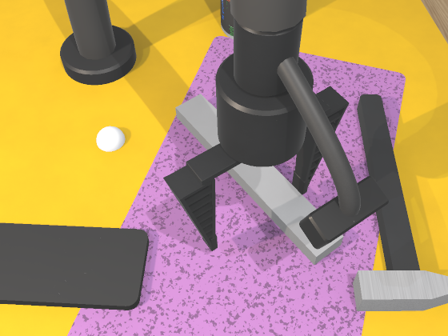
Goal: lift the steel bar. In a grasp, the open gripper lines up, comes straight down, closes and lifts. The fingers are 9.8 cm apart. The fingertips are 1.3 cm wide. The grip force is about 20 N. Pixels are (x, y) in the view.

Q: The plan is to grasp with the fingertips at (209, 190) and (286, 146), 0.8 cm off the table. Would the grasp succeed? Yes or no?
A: Yes
